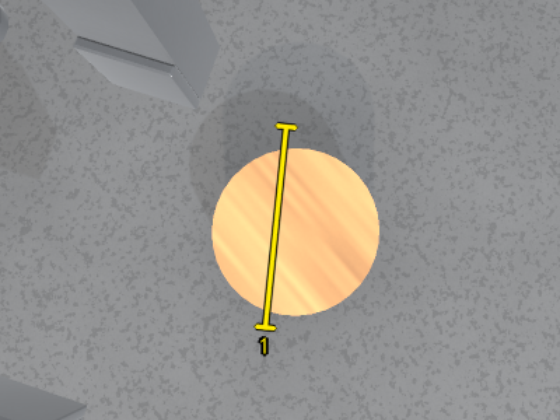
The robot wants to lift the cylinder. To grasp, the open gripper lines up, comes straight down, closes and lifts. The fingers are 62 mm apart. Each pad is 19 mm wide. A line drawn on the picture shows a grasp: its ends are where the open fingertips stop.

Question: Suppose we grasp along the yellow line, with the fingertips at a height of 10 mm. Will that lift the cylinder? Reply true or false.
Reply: true
